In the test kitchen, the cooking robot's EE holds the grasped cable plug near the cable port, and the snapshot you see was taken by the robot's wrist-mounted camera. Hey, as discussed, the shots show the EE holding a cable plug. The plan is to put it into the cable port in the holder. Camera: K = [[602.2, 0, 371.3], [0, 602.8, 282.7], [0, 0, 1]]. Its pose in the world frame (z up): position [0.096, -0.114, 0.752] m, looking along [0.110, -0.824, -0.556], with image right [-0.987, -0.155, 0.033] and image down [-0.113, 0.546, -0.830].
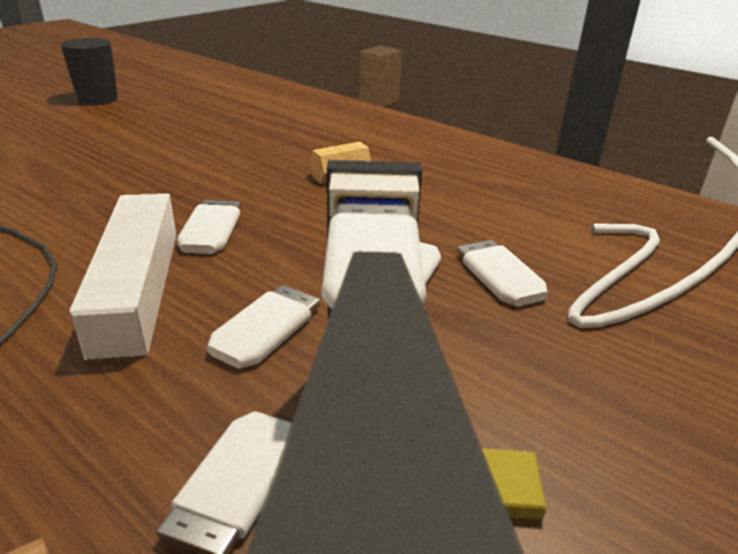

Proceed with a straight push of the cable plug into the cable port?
Yes. It's lined up and straight, so guide it straight in.

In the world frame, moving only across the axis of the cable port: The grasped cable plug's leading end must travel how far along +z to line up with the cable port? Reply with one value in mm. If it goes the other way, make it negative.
-0.1

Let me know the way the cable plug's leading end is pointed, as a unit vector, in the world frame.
[0.15, -0.99, 0.00]

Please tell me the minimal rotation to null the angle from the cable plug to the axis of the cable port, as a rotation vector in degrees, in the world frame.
[0, 0, 0]

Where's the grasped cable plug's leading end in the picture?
[373, 211]

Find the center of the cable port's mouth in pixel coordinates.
[373, 204]

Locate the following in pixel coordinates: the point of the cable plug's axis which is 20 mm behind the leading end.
[373, 247]

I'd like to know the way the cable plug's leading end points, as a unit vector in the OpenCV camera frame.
[0.00, -0.55, 0.83]

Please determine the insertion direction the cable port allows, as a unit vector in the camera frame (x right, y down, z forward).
[0.00, -0.56, 0.83]

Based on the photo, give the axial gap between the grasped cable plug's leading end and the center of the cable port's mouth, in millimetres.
4.7 mm

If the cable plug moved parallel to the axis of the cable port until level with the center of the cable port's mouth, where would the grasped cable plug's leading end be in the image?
[373, 203]
